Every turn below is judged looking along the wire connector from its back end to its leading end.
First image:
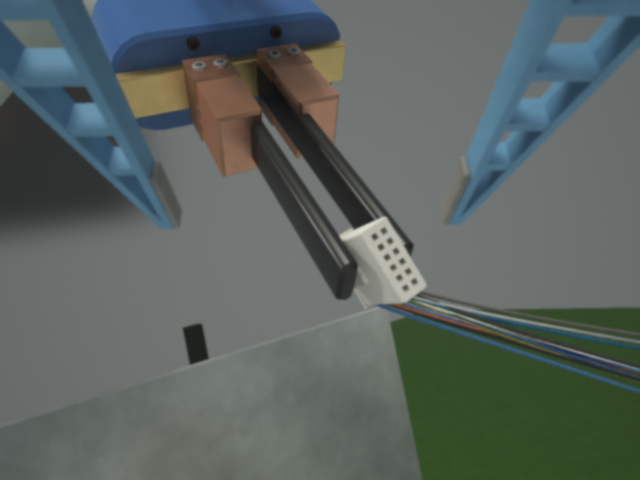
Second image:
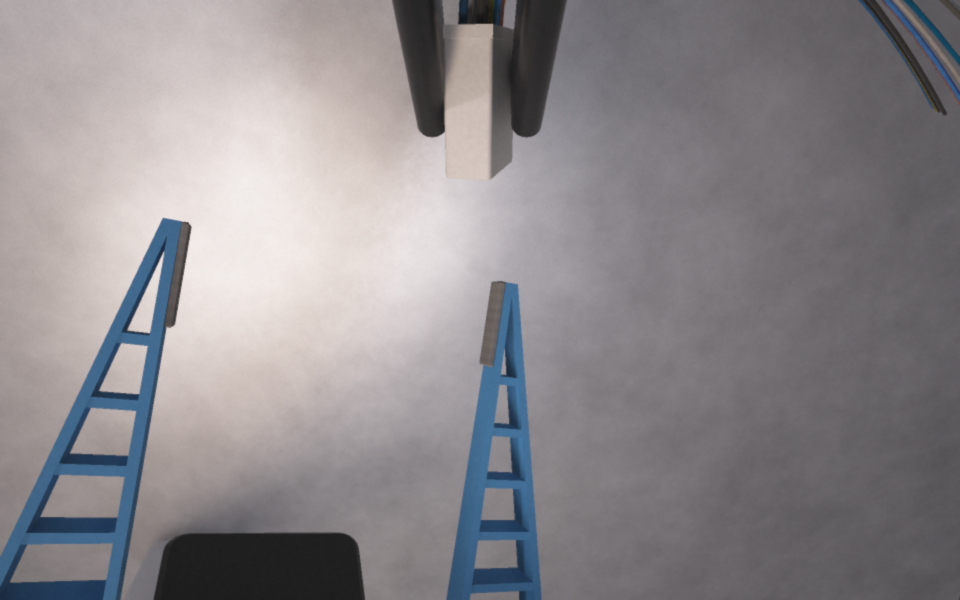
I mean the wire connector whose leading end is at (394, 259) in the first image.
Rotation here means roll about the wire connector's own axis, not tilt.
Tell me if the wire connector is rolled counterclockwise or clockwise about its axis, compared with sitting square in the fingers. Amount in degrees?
14° clockwise

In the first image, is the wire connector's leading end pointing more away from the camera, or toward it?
Toward

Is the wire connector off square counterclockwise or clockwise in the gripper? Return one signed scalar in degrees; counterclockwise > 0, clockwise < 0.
-14
